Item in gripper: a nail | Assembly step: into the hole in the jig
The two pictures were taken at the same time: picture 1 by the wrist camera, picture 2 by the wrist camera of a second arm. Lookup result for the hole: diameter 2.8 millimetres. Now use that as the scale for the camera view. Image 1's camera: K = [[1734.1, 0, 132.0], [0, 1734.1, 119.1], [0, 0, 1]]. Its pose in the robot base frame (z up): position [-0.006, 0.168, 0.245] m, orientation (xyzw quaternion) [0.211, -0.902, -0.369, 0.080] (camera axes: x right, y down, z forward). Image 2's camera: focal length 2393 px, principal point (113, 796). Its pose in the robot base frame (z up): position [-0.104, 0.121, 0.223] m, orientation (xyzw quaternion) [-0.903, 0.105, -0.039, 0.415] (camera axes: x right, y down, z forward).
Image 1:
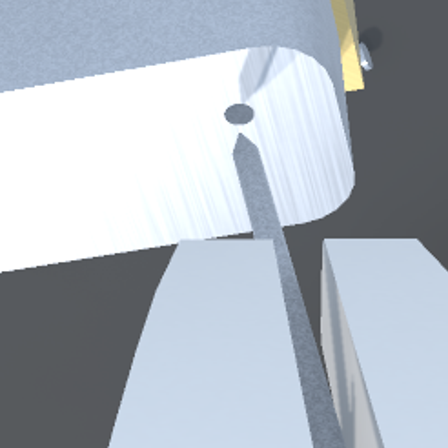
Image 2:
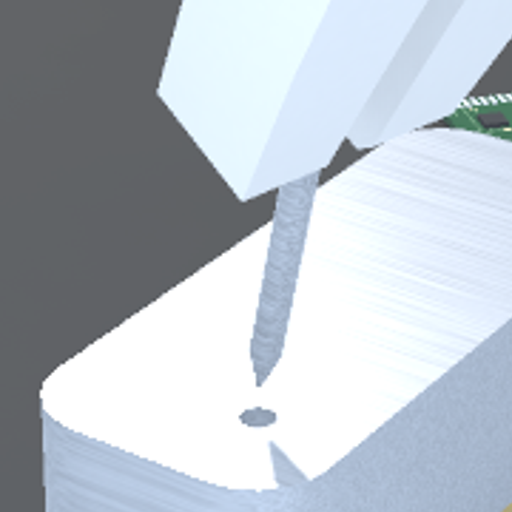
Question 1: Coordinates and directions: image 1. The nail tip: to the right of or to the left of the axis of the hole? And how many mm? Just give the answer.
0.0 mm

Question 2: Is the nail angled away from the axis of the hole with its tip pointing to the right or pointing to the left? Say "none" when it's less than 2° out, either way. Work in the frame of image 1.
left

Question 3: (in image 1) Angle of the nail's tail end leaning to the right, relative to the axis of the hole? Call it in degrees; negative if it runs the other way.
6

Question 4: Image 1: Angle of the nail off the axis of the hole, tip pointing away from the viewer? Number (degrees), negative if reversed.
16
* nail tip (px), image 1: (240, 134)
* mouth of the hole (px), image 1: (239, 114)
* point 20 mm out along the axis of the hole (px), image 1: (247, 281)
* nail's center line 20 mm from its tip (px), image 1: (273, 253)
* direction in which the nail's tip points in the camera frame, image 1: [-0.08, -0.47, 0.88]
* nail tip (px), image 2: (259, 386)
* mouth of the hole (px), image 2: (258, 417)
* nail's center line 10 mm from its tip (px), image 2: (279, 284)
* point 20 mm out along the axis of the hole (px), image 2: (265, 159)
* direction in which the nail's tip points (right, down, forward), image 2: [-0.09, 0.55, 0.83]
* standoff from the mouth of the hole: 2.6 mm
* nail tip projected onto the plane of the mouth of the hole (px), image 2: (258, 417)
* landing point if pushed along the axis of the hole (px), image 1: (239, 114)
